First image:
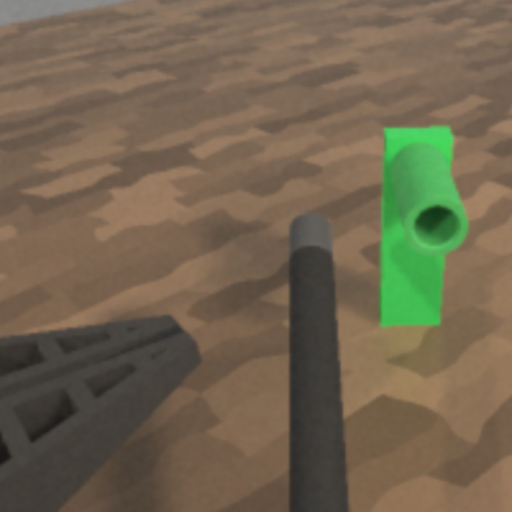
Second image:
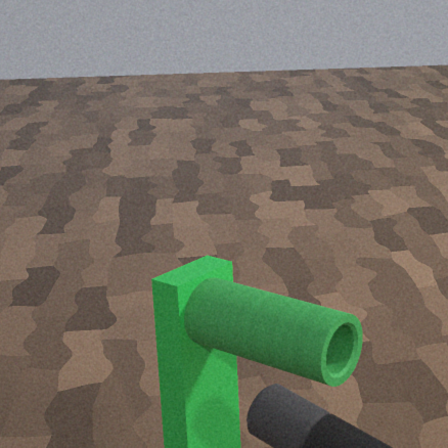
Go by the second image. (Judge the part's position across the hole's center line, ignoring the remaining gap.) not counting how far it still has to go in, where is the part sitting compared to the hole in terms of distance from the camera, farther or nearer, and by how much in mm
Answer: nearer, 26.9 mm
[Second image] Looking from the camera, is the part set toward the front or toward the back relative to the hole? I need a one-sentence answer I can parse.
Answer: It is set toward the front.
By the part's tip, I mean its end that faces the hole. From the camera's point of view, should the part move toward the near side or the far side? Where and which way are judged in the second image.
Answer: Toward the far side.
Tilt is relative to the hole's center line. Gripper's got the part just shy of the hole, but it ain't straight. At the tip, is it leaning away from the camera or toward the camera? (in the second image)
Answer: Toward
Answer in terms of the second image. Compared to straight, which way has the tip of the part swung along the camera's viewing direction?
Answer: Toward the camera
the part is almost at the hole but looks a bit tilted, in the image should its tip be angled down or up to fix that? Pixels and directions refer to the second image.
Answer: its tip should be angled down.
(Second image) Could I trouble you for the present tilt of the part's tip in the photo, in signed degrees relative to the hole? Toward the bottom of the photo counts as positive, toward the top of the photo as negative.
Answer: -10°
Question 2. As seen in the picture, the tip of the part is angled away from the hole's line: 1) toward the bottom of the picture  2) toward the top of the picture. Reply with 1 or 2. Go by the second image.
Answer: 2
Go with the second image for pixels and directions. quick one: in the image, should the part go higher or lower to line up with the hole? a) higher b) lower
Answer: a
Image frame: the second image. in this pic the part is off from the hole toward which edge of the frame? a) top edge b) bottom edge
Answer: b
